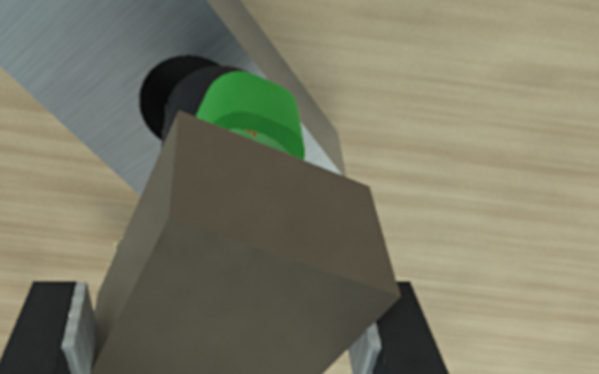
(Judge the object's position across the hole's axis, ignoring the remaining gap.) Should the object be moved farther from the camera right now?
Yes
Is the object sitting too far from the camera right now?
No
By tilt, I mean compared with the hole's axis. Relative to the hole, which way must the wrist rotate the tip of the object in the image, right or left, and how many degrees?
Right, 2 degrees
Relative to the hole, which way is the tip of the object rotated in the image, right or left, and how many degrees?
Left, 2 degrees
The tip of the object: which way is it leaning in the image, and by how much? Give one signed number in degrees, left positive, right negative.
2°
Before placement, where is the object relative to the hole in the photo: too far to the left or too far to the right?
It's too far to the right.
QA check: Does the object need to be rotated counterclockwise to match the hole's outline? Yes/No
No
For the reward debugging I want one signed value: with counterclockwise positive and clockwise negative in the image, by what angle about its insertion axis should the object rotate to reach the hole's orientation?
-27°
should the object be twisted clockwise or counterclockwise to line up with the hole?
clockwise
